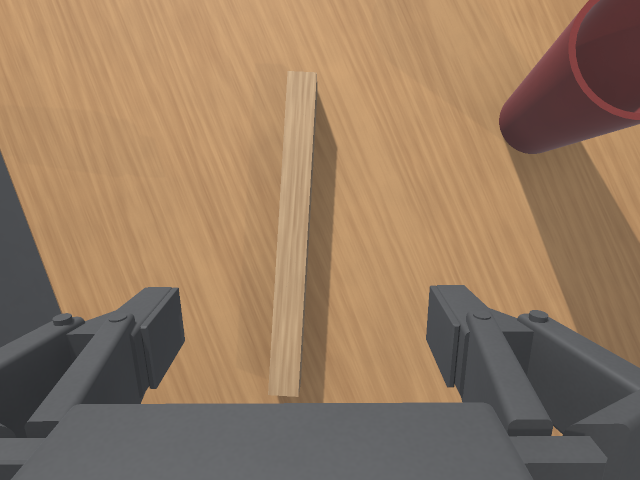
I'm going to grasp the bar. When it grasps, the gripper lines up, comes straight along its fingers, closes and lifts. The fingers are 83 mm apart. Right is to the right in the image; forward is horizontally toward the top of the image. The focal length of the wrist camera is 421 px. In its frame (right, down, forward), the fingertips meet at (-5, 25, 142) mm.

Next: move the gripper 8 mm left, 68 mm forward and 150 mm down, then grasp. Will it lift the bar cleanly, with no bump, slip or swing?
Yes
